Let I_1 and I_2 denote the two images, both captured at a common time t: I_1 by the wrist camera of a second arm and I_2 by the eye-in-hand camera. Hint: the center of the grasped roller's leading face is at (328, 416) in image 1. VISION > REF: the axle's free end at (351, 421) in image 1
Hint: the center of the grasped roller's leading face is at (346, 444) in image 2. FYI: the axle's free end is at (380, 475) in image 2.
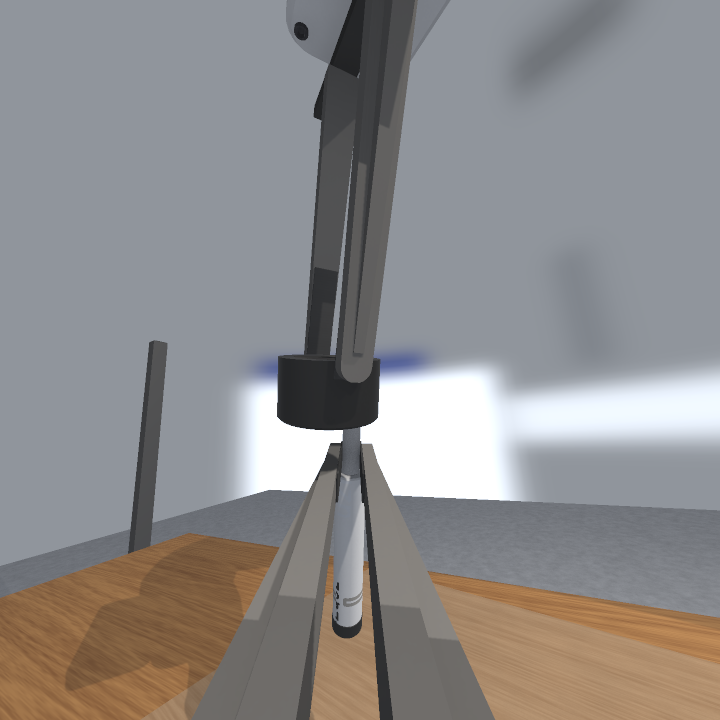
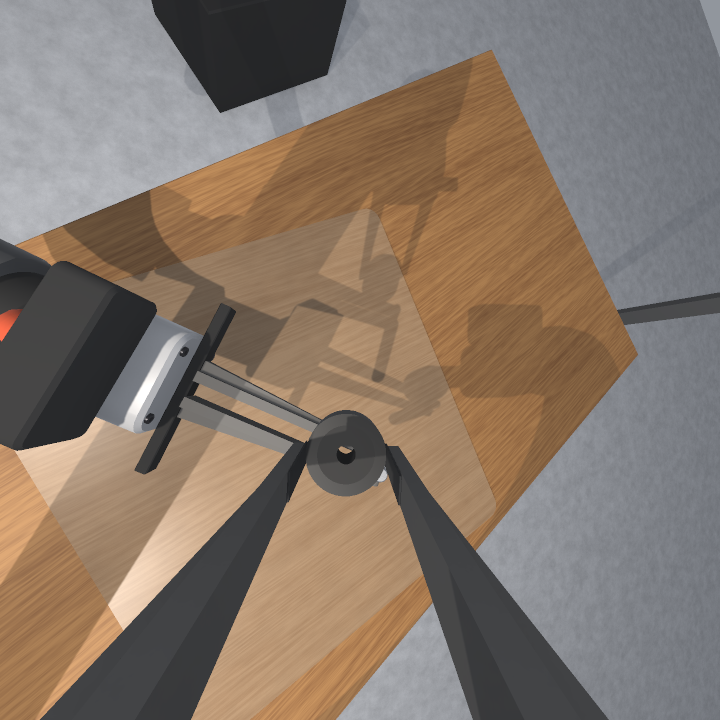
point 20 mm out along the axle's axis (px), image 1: (353, 373)
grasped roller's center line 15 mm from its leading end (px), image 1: (329, 372)
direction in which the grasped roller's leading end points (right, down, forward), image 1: [-0.04, 1.00, 0.06]
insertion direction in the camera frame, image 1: [-0.03, 1.00, 0.08]
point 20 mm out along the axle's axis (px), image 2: (385, 488)
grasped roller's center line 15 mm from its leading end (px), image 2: (346, 452)
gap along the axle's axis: 8.4 mm
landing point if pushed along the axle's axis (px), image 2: (346, 441)
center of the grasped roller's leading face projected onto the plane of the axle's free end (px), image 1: (328, 440)
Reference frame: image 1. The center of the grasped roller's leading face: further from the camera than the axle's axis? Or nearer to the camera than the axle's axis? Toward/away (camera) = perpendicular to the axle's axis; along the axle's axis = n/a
nearer
